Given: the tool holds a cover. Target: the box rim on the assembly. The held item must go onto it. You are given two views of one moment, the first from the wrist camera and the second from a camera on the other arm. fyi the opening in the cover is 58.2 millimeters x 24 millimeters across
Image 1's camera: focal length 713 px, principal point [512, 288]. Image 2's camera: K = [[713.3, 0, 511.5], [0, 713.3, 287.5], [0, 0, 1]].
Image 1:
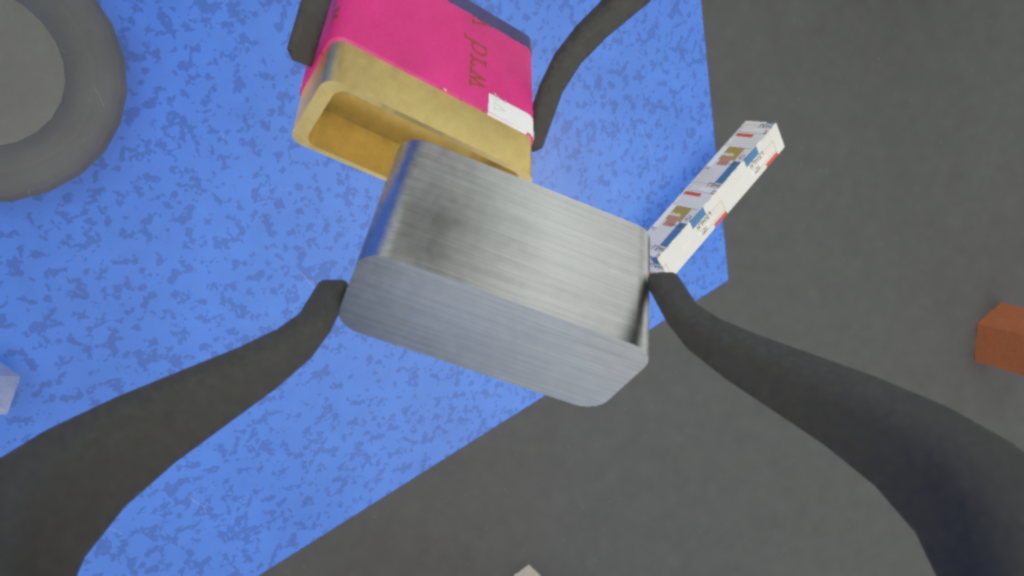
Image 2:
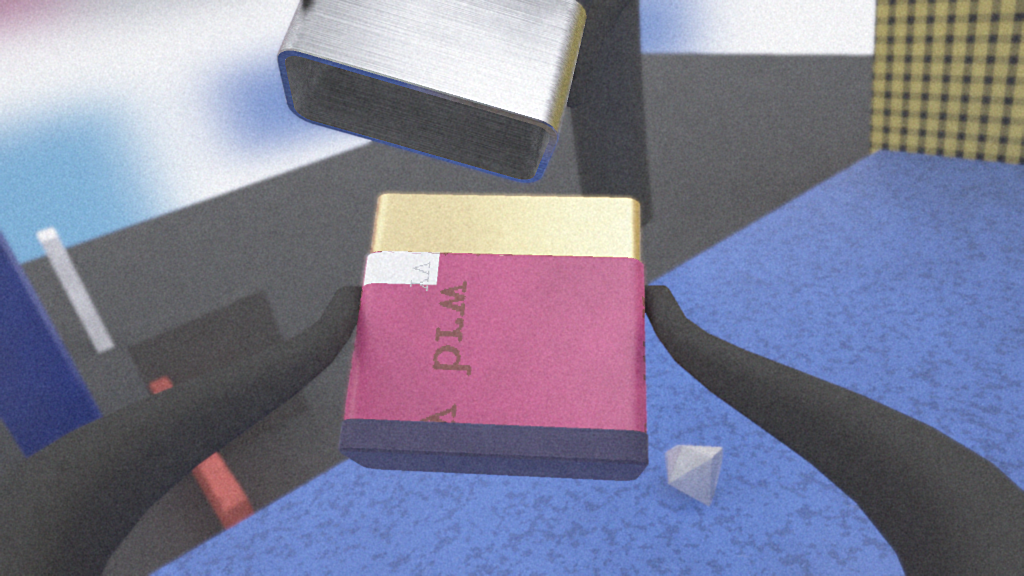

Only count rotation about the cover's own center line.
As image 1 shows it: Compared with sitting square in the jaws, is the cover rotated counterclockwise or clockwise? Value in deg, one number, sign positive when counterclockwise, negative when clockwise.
-22.1

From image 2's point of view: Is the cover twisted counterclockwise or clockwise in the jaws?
Counterclockwise

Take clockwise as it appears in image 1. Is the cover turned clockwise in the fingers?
Yes

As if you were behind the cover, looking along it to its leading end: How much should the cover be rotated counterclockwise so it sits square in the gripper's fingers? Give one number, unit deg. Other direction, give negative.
22.1
